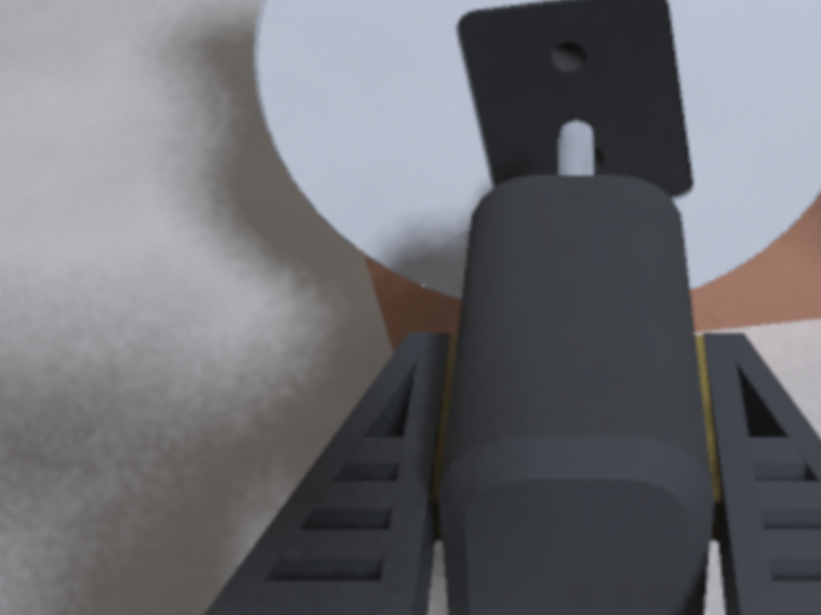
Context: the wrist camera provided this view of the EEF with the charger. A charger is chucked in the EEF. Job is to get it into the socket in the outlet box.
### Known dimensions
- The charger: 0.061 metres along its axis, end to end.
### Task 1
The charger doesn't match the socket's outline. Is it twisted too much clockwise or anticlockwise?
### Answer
clockwise
